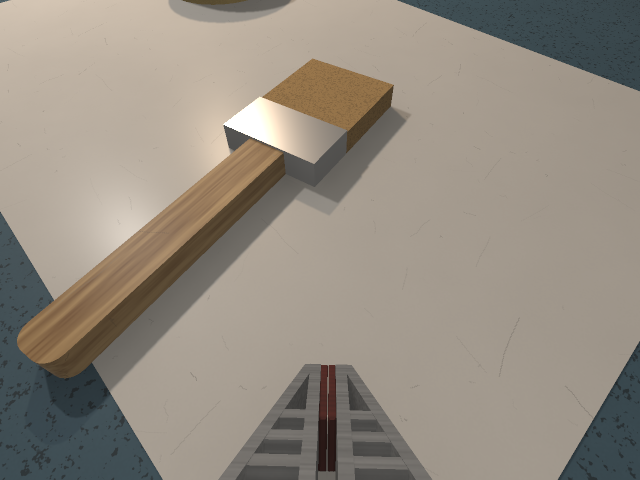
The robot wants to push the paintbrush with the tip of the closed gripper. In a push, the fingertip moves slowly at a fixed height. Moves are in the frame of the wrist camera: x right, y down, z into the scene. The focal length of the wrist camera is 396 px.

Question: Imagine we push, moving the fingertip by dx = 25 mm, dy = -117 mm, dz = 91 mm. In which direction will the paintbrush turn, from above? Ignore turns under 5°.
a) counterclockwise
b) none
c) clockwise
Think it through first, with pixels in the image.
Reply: The push goes from (327, 387) to (373, 90).
In the image, it goes mostly up.
The center of mass is at (267, 155).
The push's line passes right of the center of mass.
Pushing up, right of the center of mass, turns it counterclockwise.
Answer: a

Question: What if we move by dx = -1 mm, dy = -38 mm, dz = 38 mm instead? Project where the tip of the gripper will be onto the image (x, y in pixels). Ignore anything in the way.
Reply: (323, 249)

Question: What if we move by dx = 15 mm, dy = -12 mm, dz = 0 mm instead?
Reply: (383, 343)
